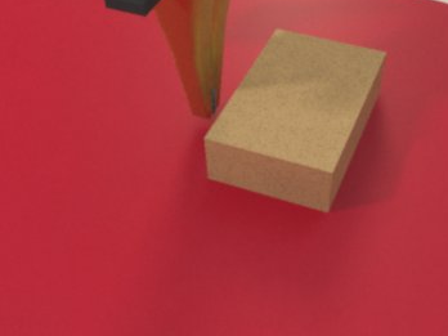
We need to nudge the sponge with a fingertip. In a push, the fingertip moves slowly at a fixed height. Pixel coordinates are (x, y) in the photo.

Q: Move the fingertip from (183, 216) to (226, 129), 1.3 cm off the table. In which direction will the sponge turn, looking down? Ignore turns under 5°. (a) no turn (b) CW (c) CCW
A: b
